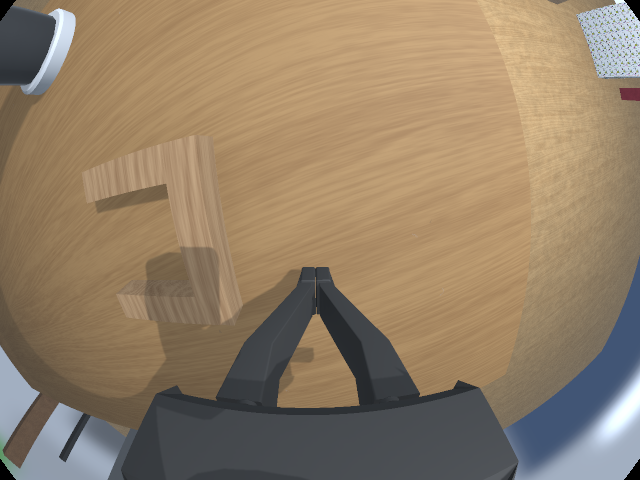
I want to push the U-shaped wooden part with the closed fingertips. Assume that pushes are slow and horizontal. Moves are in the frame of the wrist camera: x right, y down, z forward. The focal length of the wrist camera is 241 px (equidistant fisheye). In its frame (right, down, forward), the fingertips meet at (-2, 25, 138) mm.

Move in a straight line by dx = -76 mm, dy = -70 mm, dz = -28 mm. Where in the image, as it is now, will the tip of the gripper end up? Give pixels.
(174, 157)

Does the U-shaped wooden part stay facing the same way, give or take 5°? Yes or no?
No

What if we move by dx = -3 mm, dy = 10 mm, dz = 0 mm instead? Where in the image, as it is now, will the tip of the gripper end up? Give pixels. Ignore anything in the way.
(311, 300)

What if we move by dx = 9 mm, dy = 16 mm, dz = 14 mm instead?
(330, 304)

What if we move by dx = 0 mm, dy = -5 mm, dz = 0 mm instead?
(315, 274)

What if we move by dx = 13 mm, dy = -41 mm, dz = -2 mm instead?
(337, 212)
